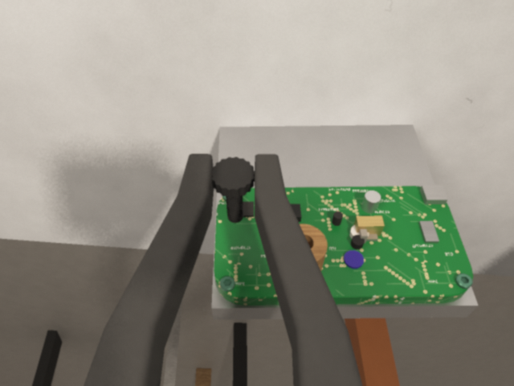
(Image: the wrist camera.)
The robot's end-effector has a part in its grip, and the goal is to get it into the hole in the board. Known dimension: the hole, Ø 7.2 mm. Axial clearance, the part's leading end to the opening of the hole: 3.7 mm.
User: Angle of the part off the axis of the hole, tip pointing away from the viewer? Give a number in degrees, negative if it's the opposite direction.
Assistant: -0.1
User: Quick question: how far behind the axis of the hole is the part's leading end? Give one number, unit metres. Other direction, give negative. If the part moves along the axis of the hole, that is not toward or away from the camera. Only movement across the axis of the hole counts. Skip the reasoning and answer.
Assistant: 0.007
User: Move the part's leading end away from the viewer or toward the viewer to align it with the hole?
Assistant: Toward
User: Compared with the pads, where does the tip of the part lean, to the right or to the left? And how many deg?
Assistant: Right, 0.2°
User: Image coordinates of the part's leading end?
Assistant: [235, 216]
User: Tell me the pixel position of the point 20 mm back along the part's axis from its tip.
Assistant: [233, 181]
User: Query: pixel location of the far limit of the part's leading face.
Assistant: [236, 210]
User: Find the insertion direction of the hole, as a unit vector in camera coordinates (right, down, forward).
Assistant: [0.01, 0.63, 0.78]
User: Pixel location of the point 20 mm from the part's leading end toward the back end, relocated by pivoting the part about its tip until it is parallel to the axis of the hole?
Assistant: [233, 181]
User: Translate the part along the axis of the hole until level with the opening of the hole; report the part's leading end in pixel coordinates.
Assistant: [235, 222]
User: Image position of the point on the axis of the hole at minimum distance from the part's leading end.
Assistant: [304, 236]
